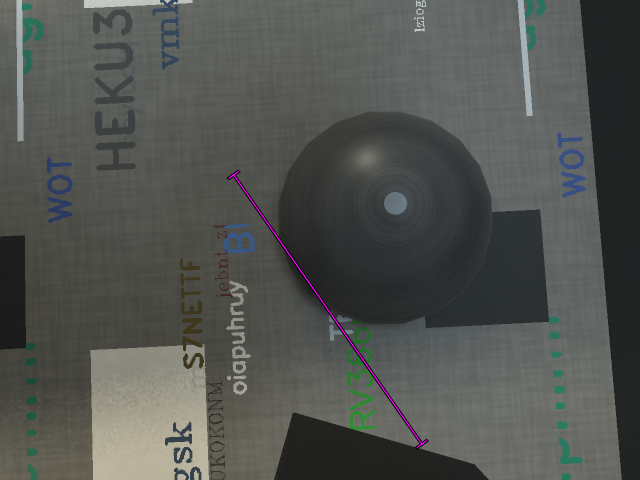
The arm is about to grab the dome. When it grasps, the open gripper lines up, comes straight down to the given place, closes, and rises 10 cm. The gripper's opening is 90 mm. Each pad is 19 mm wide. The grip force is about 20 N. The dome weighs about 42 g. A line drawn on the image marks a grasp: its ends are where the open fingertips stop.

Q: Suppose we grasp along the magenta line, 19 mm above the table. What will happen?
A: A finger catches its edge, and pushes it aside.
